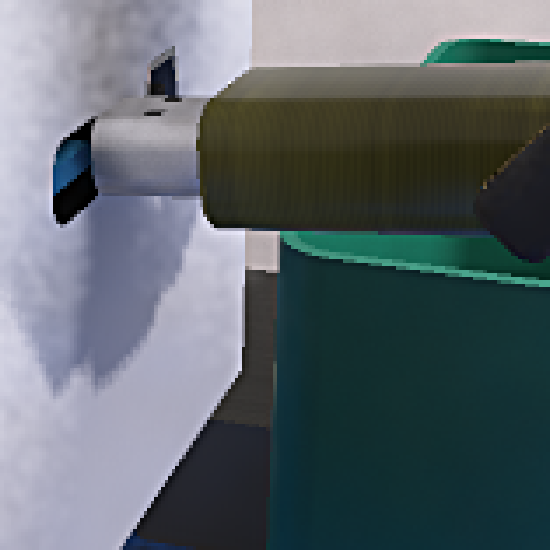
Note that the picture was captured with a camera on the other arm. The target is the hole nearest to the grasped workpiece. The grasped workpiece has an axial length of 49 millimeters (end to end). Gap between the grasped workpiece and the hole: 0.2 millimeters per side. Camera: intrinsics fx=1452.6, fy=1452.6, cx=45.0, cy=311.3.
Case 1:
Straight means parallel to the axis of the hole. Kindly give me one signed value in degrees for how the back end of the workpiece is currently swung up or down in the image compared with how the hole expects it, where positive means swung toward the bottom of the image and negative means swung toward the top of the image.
-5°

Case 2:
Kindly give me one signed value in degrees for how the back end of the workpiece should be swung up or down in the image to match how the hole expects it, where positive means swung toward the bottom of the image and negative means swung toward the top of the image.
+5°

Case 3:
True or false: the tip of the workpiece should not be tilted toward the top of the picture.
False

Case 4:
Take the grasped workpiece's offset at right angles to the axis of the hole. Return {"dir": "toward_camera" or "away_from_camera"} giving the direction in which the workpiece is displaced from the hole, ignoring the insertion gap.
{"dir": "away_from_camera"}

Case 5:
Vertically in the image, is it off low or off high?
High
